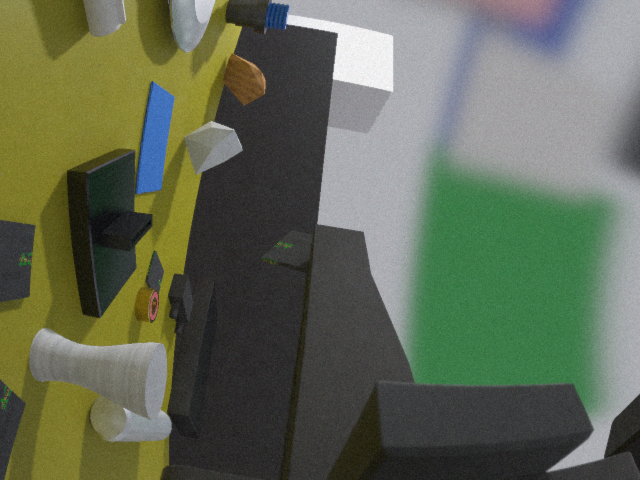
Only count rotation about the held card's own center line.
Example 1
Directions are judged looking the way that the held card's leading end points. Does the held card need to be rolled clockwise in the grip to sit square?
yes
